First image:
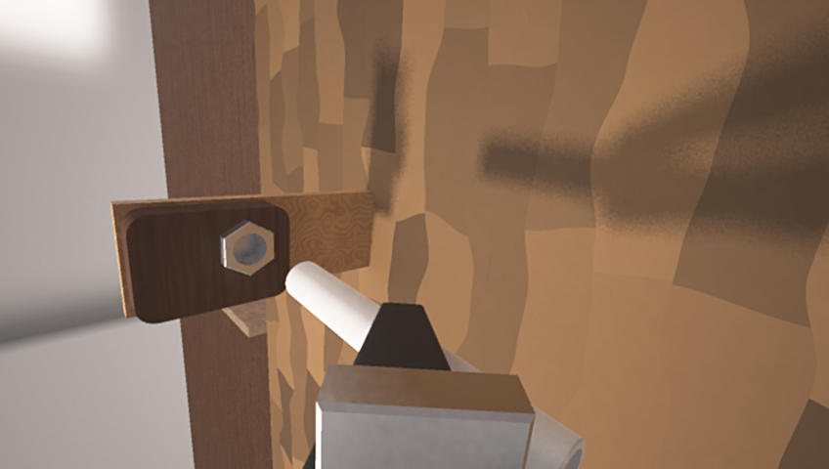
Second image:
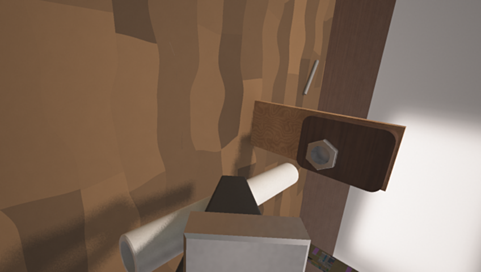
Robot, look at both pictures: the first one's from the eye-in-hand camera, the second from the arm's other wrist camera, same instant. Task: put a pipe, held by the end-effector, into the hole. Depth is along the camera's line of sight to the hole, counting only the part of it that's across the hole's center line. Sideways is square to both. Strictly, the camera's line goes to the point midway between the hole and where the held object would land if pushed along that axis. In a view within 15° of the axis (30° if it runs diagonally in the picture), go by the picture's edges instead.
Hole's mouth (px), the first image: (250, 249)
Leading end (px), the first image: (304, 279)
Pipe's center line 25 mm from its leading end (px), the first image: (330, 298)
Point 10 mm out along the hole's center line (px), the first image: (256, 253)
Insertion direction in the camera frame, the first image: [-0.67, -0.25, 0.70]
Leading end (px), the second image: (288, 173)
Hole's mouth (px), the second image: (320, 155)
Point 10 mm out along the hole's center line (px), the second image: (316, 157)
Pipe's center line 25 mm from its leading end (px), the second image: (273, 181)
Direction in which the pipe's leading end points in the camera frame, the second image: [0.67, -0.13, 0.73]
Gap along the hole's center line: 66.3 mm
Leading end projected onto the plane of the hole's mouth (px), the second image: (317, 156)
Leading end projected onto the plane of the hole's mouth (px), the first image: (254, 245)

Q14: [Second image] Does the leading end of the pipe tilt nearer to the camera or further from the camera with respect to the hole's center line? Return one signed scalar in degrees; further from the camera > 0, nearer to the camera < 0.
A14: 1

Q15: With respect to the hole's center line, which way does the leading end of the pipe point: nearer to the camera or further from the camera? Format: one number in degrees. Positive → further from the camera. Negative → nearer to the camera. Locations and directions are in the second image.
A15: 1

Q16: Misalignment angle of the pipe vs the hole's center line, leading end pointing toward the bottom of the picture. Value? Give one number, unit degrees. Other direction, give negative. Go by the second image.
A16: 1

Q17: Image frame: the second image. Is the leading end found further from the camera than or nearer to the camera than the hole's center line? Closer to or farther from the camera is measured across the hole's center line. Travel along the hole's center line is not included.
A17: Further

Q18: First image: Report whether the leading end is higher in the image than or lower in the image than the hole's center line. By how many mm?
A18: Higher, 2.3 mm
